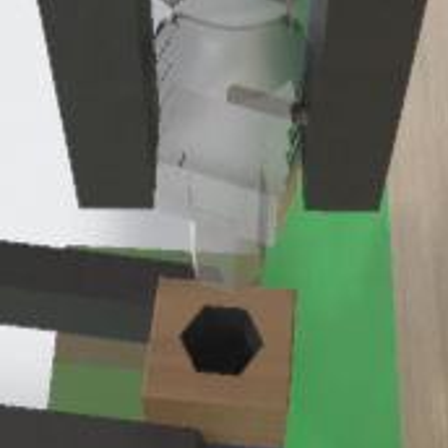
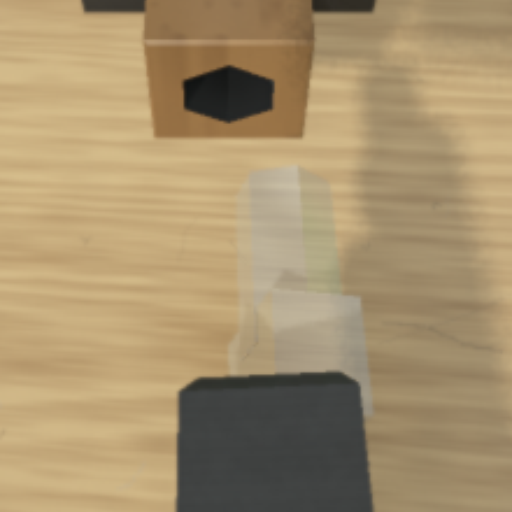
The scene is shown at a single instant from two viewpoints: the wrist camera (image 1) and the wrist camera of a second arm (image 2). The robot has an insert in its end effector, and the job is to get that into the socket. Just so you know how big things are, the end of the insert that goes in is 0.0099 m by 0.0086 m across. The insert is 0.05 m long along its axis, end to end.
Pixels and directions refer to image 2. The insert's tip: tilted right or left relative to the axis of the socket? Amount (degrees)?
Left, 1°
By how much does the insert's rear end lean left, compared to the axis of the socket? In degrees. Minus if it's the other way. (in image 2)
-1
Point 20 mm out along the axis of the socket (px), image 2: (229, 270)
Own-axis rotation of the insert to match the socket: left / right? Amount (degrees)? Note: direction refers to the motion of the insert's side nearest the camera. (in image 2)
Left, 15°
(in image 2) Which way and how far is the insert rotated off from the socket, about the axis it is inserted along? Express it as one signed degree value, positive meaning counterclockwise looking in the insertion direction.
-15°
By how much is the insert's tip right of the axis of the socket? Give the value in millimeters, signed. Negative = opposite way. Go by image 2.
5.5
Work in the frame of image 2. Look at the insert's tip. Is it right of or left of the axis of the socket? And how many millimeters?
Right, 5.5 mm
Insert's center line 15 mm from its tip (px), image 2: (291, 336)
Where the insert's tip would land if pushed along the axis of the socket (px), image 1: (227, 303)
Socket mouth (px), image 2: (228, 95)
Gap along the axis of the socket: 11.1 mm
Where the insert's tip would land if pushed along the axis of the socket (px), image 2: (278, 96)
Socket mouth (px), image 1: (221, 339)
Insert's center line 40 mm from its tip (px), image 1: (229, 44)
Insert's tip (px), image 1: (227, 262)
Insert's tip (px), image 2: (282, 187)
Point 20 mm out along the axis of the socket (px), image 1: (221, 264)
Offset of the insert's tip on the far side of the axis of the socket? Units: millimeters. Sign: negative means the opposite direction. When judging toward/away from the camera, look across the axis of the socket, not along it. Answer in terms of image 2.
0.4
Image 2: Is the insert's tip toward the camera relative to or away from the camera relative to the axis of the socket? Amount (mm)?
Away, 0.4 mm
